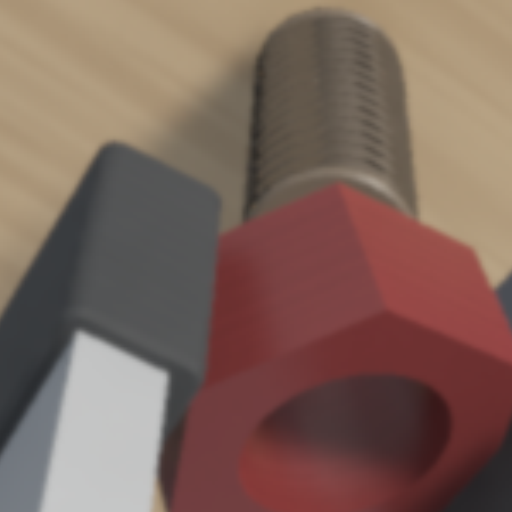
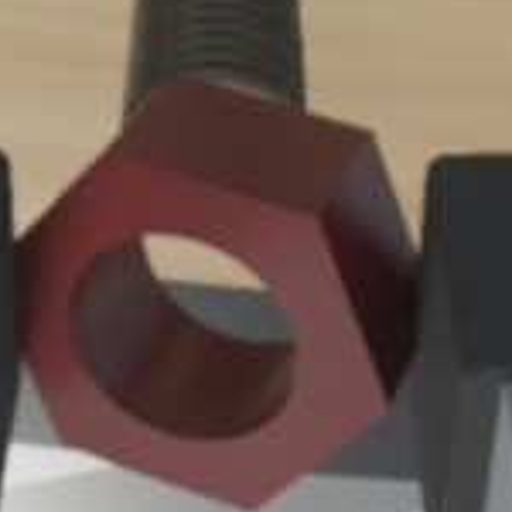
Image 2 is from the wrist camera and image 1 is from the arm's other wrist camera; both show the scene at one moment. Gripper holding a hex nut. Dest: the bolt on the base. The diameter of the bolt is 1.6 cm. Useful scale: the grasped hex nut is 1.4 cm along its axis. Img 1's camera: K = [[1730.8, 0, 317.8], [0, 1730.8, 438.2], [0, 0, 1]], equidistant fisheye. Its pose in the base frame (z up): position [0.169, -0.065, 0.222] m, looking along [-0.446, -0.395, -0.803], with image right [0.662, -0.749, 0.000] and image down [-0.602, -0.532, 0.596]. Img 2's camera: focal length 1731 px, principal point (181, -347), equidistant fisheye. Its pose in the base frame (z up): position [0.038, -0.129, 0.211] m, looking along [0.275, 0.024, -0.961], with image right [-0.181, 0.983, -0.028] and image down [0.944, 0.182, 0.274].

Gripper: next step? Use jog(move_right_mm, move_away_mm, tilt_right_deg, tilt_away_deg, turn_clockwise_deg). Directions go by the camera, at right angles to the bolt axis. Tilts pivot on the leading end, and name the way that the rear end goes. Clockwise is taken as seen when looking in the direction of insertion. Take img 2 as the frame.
jog(-2.6, 0.2, 20, 5, 0)
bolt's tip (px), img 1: (330, 249)
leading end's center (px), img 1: (302, 319)
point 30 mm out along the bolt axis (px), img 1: (333, 460)
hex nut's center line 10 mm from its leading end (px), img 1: (334, 413)
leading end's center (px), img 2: (247, 247)
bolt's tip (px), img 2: (214, 157)
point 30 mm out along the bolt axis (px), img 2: (209, 397)
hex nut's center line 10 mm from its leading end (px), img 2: (199, 315)
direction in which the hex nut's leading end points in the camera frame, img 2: [0.36, -0.18, 0.91]
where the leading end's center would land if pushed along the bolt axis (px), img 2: (246, 155)
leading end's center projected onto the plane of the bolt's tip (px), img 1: (303, 238)
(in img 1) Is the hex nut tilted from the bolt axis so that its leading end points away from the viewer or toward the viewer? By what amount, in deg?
15° toward
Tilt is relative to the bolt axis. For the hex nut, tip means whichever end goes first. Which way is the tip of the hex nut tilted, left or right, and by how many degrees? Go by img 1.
Left, 14 degrees
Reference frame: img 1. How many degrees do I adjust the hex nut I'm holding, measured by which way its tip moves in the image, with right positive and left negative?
14°
